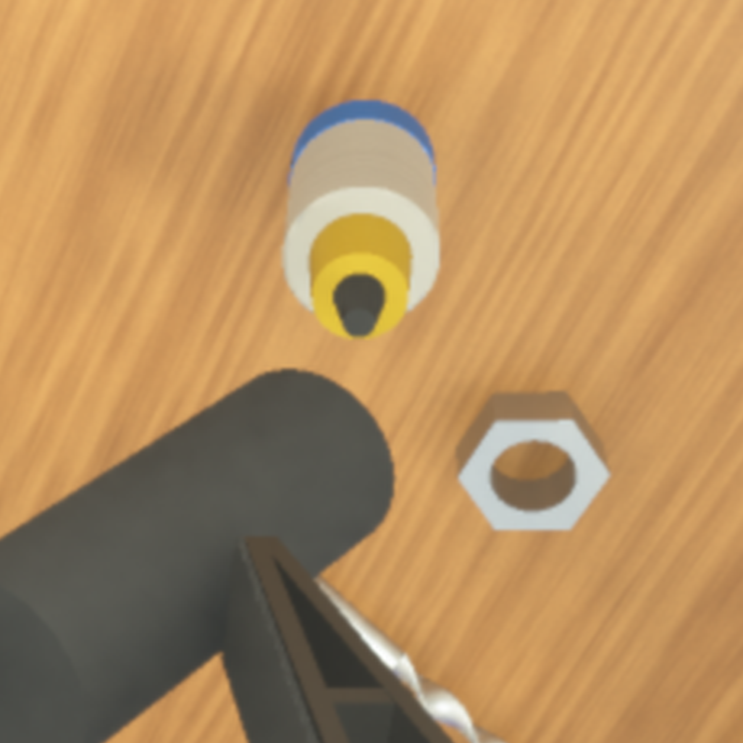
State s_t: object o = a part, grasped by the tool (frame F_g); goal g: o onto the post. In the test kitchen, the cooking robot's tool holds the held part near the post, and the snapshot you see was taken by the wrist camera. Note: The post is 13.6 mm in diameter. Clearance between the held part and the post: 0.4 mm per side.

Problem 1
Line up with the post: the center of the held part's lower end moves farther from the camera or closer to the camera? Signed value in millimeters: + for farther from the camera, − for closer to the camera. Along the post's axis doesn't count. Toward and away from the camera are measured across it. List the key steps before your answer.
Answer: Leading end at [307, 458], post at [359, 323]
Gap along the axis ≈ 67.2 mm
Pushed straight on, it lands at [324, 196]
Its miss has a component of 126.8 px closer to the camera
Scale that way ≈ 7.43 px/mm
Offset = 126.8 / 7.43 = 17.1 mm
=> 17.1
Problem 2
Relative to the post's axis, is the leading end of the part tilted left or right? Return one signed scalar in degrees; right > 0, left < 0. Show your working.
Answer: Leading end at [307, 458]
30 mm back along its center line: [119, 591]
If it were straight, that would be at [295, 638]
The difference has a component of 180.1 px left
At about 12.51 px/mm, that's 180.1 / 12.51 = 14.4 mm
Its back end leans asin(14.4 / 30) = 29° that way, so its leading end points right
=> 29
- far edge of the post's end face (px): [358, 338]
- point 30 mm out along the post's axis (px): [356, 434]
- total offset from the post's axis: 17.7 mm
